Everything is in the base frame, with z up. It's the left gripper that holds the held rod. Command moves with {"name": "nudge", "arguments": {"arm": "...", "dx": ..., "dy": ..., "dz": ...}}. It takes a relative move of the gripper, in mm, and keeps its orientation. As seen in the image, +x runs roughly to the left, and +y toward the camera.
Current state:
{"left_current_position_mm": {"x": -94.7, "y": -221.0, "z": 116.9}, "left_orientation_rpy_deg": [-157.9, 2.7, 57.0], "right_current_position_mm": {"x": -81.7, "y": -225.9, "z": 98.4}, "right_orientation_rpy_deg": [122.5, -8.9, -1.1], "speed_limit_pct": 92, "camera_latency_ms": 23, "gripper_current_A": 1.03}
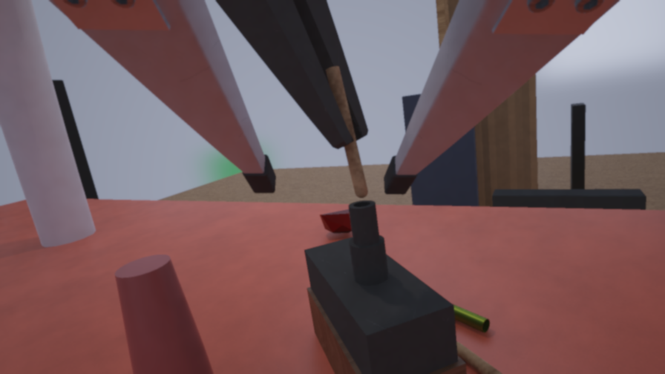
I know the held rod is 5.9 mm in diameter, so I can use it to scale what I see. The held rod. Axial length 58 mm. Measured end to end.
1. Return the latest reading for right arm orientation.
[122.5, -8.9, -1.1]
